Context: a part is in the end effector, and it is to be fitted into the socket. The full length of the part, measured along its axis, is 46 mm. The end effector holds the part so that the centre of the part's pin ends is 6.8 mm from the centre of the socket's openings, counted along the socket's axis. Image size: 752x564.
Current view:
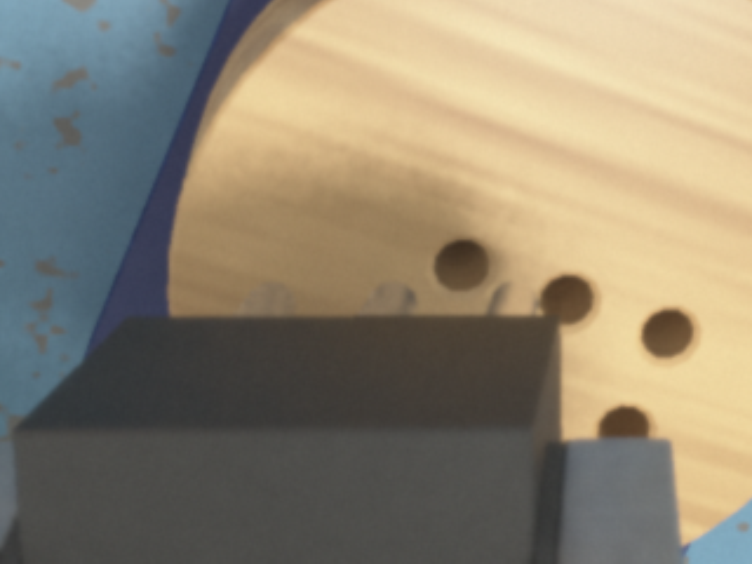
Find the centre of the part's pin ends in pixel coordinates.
[395, 361]
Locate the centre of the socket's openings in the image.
[545, 352]
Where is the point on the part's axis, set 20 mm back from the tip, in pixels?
[353, 445]
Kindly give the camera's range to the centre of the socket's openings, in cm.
17.9 cm
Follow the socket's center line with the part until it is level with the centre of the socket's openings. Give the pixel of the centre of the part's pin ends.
[393, 333]
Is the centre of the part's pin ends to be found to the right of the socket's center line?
no
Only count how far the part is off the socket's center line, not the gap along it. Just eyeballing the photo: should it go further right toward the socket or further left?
It should go further right.
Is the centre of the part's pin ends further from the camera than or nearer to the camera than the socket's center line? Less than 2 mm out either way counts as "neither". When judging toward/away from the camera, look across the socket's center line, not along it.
nearer
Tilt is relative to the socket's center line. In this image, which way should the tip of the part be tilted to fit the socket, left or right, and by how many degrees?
Left, 11.5 degrees
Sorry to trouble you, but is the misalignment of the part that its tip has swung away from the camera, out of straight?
Yes
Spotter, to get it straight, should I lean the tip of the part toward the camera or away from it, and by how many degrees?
Toward the camera, 6.3°
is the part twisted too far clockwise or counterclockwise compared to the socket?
counterclockwise
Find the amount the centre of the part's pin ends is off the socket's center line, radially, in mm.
16.3
